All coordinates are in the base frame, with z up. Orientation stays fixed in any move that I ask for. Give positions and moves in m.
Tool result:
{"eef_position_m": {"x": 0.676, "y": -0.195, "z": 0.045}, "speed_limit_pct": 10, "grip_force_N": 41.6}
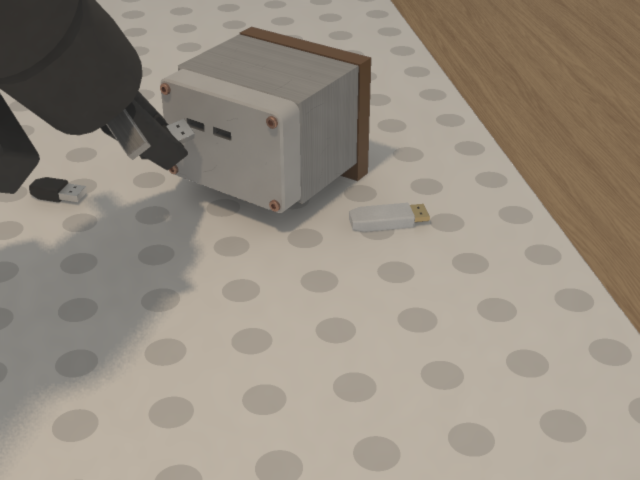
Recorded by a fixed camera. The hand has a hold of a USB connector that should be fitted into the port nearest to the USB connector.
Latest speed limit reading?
10%
